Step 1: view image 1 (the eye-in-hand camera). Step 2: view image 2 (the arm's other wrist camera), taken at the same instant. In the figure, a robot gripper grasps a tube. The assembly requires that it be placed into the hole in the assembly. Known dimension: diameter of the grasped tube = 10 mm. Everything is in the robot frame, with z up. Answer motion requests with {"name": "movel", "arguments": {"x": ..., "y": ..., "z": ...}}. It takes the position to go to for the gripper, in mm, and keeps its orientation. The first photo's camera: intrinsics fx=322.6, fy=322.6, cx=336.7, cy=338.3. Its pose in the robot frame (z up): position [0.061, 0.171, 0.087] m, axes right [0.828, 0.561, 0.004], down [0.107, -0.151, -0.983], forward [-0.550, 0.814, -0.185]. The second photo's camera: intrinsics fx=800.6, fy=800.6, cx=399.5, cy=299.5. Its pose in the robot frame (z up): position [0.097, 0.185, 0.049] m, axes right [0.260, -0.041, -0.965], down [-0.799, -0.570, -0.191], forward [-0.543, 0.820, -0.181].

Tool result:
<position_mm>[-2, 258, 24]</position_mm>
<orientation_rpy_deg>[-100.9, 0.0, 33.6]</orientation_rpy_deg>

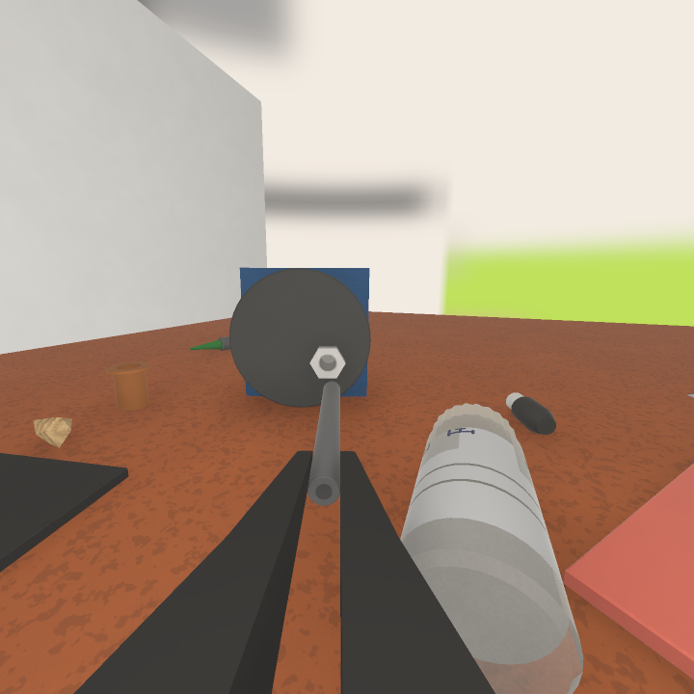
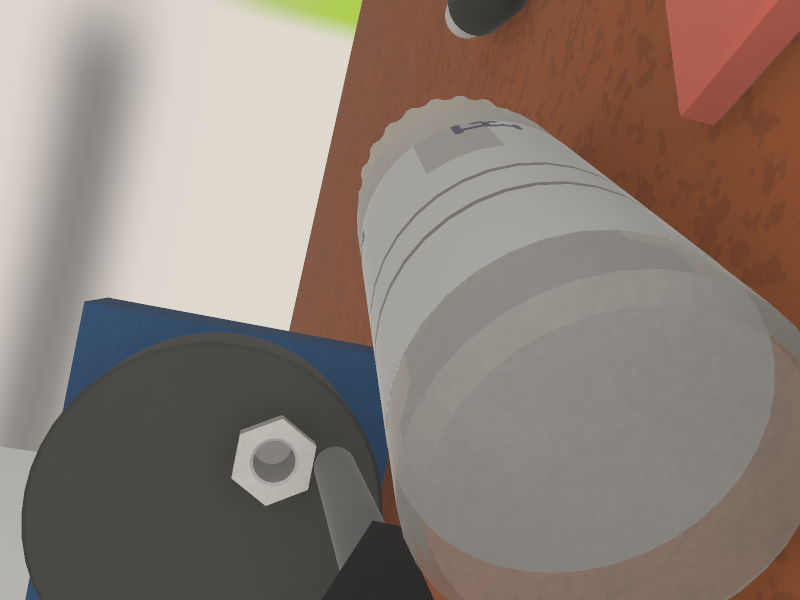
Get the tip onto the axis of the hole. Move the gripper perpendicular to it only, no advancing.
{"name": "movel", "arguments": {"x": -4, "y": 256, "z": 38}}
